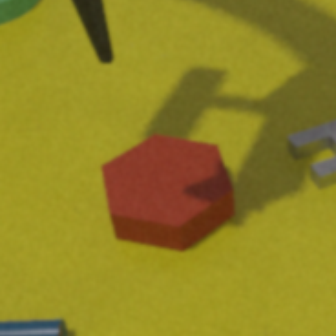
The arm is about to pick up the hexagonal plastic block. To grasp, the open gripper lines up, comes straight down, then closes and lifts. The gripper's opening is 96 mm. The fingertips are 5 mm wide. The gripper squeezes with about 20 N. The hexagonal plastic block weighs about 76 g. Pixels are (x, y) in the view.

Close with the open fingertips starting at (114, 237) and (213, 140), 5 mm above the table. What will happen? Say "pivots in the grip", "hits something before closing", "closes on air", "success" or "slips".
slips
